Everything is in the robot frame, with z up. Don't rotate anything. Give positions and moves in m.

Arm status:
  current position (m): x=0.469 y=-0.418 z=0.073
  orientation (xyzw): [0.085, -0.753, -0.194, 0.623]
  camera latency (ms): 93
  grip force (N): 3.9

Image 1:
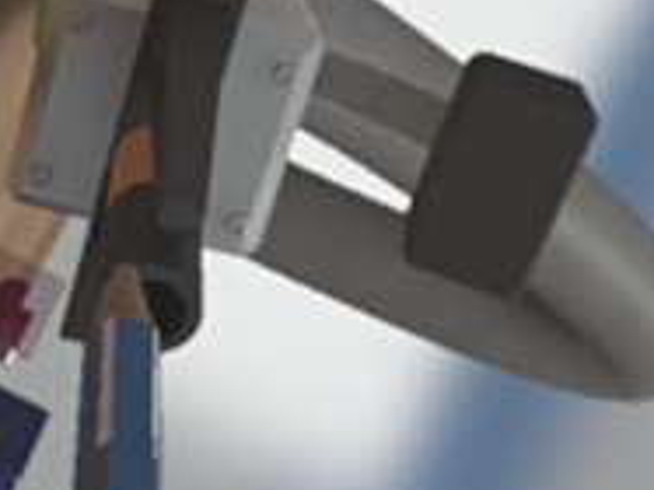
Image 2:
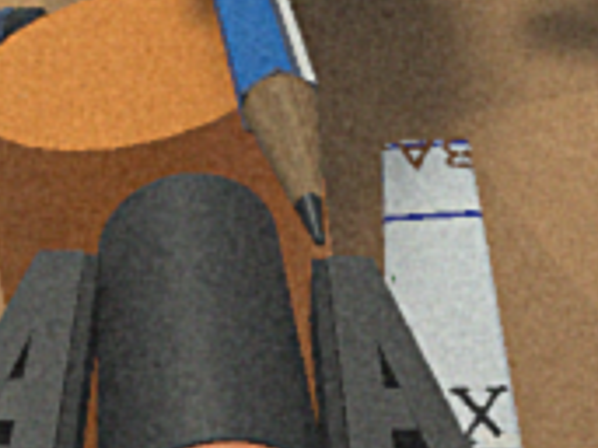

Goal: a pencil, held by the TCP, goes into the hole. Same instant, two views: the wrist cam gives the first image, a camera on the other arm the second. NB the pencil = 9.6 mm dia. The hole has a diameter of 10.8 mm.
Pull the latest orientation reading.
[0.085, -0.753, -0.194, 0.623]

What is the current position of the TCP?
x=0.469 y=-0.418 z=0.073
